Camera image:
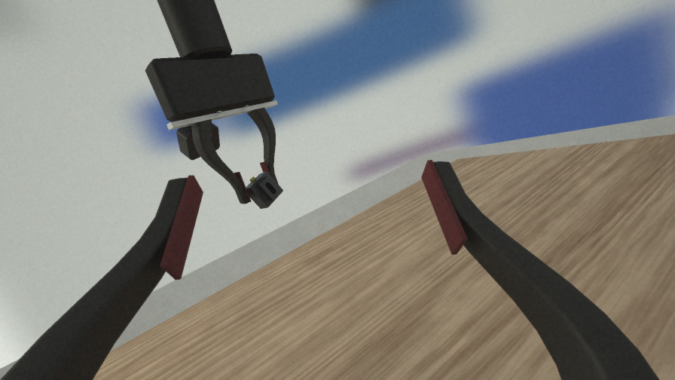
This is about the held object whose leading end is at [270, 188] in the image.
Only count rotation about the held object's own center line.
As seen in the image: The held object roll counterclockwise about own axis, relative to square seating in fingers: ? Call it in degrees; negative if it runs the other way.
18.8
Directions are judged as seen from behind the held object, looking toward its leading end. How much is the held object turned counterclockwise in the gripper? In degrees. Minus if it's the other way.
-18.8
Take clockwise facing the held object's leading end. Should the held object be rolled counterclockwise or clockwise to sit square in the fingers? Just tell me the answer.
clockwise
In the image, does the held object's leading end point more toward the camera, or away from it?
toward
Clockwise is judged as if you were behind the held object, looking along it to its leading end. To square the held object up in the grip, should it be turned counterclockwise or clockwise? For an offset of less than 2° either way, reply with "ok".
counterclockwise
